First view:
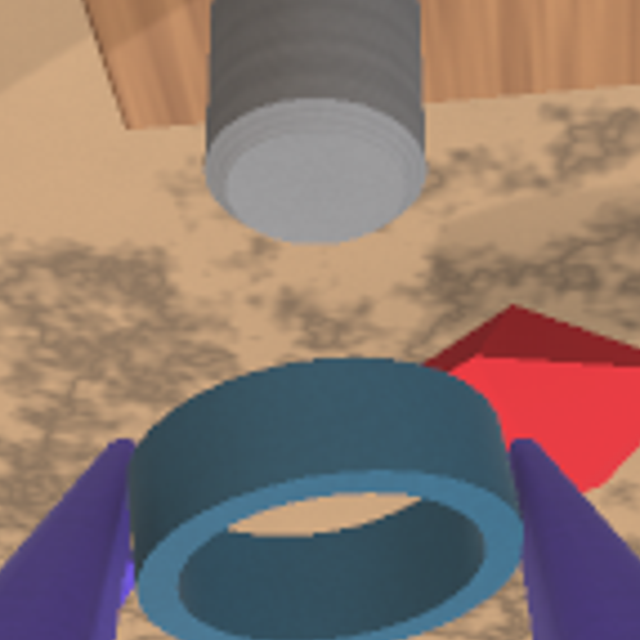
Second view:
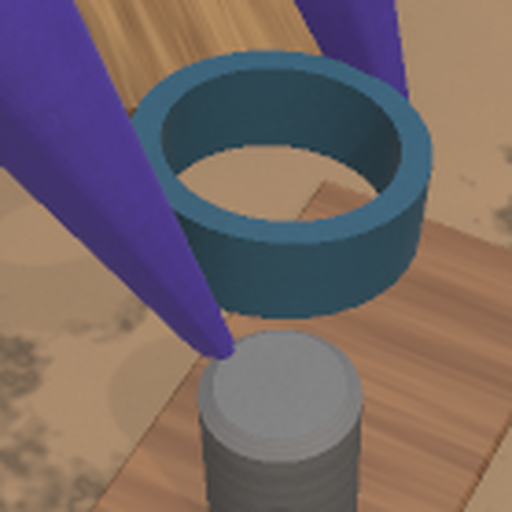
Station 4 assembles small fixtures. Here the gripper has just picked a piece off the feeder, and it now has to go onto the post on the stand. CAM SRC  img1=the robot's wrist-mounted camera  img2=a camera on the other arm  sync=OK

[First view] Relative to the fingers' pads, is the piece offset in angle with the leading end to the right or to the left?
Left
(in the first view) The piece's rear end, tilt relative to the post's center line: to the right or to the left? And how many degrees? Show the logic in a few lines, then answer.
Leading end at (315, 461)
10 mm back along its center line: (332, 570)
If it were straight, that would be at (315, 571)
The difference has a component of 17.2 px to the right
At about 12.73 px/mm, that's 17.2 / 12.73 = 1.4 mm
Its rear end leans asin(1.4 / 10) = 8° that way, so its leading end points to the left
Final answer: 8° right
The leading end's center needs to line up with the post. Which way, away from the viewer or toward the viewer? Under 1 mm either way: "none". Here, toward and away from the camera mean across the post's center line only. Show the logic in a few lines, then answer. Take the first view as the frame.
The first view: leading end at (315, 461), post at (315, 190)
The second view: leading end at (275, 219), post at (279, 383)
Let g be the gap along the axis, d the offset away from the first view's camera, and s the offset to the right in the first view
s ≈ 0.0 mm
In the first view it looks 22.0 mm out along the axis: 0.78 g + 0.63 d = 22.0
In the second view it looks 17.3 mm out along the axis: 0.61 g - 0.48 d + 0.63 s = 17.3
Solving: g = 28.3 mm, d = -0.1 mm
Final answer: none
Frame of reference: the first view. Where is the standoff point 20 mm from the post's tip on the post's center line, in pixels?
(315, 375)
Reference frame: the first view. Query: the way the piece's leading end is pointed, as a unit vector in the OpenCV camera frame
[-0.13, -0.83, 0.55]
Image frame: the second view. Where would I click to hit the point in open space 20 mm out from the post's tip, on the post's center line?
(277, 272)
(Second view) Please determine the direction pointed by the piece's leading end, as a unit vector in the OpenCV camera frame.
[-0.08, 0.65, 0.76]
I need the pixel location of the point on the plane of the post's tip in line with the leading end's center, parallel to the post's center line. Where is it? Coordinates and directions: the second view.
(279, 383)
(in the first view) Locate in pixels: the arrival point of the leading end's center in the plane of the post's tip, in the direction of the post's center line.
(315, 190)
